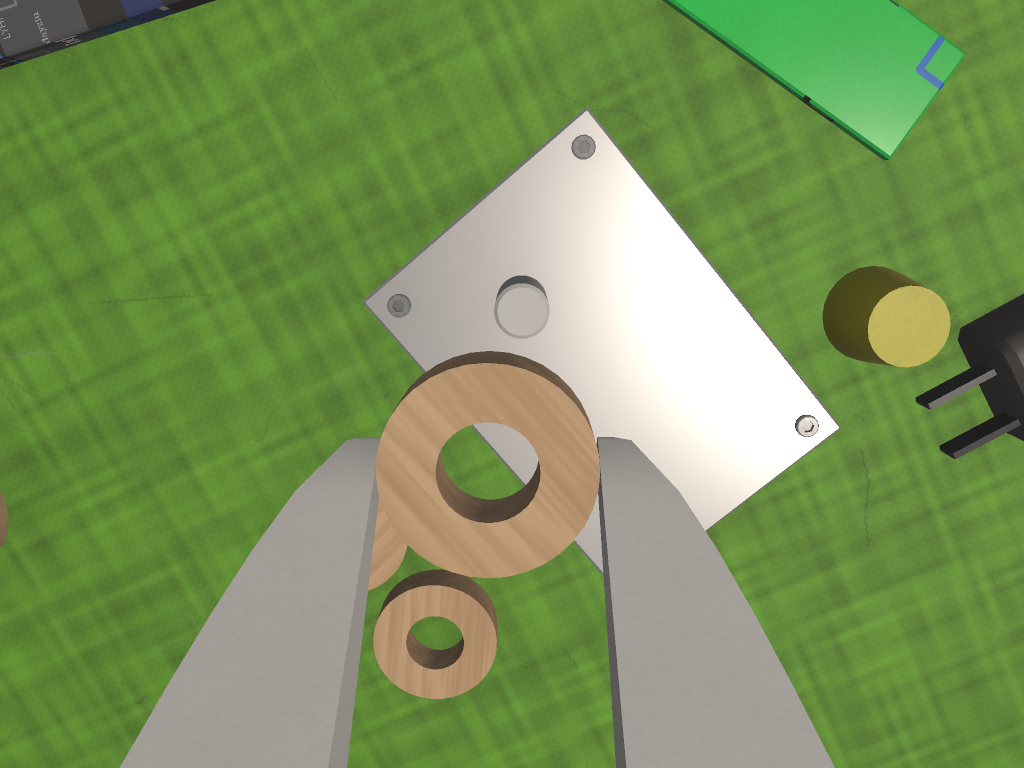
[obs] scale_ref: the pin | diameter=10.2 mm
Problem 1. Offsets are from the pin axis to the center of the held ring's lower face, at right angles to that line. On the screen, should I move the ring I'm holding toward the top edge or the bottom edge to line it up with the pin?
top
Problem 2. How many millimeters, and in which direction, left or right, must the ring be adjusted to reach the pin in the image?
4 mm, right
